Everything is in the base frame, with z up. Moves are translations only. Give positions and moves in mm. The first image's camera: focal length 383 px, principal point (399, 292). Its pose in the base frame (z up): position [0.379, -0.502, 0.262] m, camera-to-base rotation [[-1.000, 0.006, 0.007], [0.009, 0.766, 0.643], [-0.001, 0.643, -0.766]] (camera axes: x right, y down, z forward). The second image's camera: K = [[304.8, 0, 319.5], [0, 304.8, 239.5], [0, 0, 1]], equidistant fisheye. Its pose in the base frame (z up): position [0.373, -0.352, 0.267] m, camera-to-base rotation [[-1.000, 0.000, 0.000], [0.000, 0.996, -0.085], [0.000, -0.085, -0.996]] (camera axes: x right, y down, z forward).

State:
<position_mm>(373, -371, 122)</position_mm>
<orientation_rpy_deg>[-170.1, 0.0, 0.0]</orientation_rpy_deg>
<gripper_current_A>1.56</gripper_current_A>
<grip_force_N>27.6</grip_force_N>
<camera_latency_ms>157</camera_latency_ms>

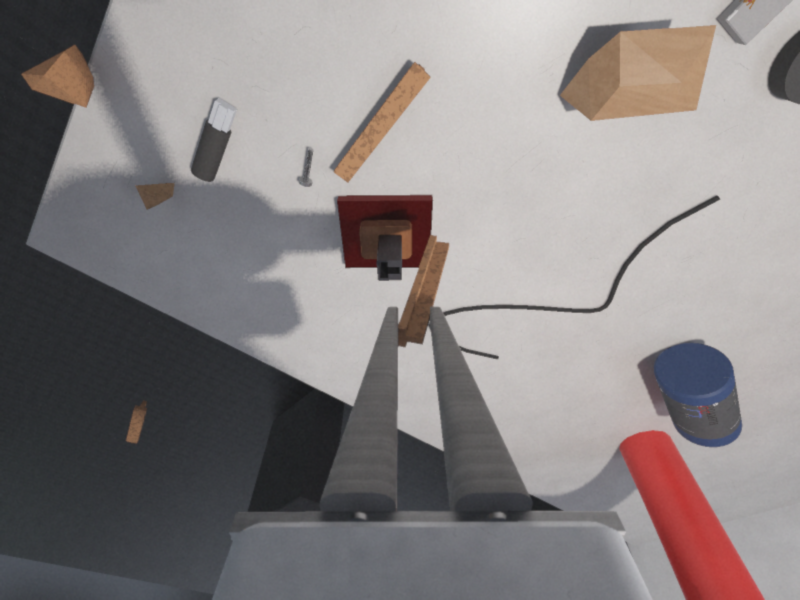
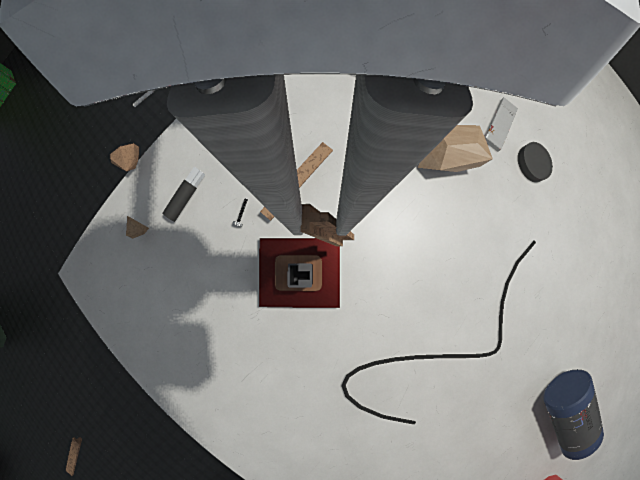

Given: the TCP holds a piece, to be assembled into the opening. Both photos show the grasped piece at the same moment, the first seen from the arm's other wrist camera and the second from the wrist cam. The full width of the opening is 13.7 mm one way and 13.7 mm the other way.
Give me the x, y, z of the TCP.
(373, -371, 122)

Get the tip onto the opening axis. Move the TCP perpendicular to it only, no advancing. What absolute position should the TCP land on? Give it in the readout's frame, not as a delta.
(405, -345, 122)

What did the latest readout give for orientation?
[-170.1, 0.0, 0.0]
